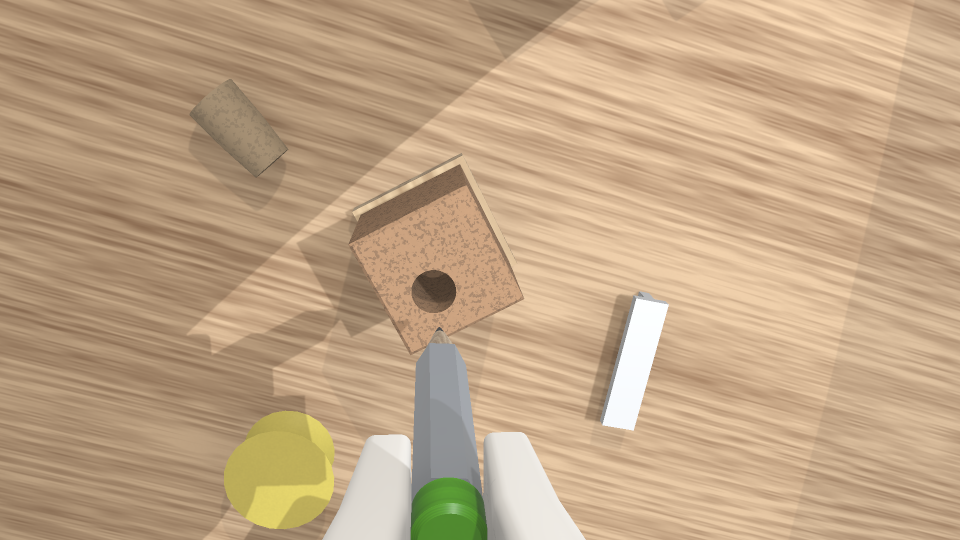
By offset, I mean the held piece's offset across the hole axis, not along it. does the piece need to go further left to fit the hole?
yes
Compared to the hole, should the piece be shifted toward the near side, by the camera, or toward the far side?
Toward the near side, 3.8 mm.
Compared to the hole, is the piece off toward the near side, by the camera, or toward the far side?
Toward the far side, 3.8 mm.
